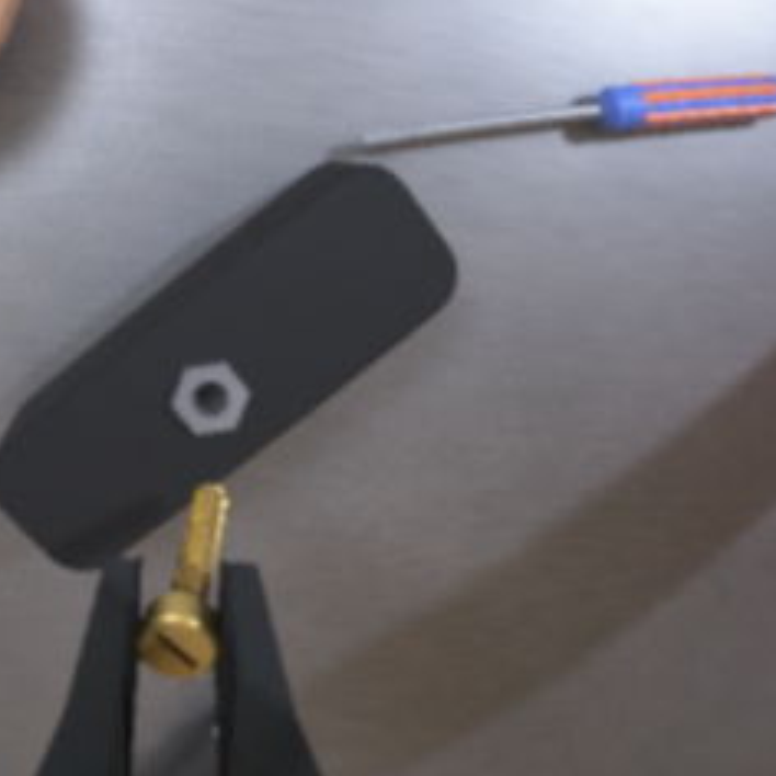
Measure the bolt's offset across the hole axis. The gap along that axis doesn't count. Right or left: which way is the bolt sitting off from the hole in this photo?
left

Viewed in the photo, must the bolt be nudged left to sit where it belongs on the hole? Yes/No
No

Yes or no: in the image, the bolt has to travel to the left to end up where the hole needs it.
No

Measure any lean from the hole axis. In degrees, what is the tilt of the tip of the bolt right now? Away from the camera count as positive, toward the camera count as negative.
-3°

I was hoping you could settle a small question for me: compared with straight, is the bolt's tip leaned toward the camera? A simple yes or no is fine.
Yes

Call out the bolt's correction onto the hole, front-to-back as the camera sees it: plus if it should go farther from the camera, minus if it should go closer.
-15.8 mm

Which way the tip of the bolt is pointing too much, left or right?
It points too much to the right.

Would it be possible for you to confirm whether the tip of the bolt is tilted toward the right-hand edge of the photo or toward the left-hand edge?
It is tilted toward the right-hand edge.
